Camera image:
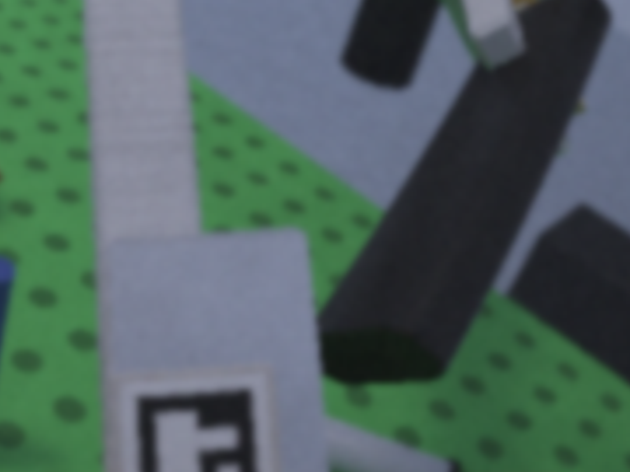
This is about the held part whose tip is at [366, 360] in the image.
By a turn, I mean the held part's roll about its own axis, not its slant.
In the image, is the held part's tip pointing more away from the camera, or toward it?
toward
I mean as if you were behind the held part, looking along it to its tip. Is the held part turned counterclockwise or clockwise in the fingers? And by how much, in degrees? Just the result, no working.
13° clockwise
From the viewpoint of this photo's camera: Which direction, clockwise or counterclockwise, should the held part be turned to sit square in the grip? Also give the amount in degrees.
13° clockwise
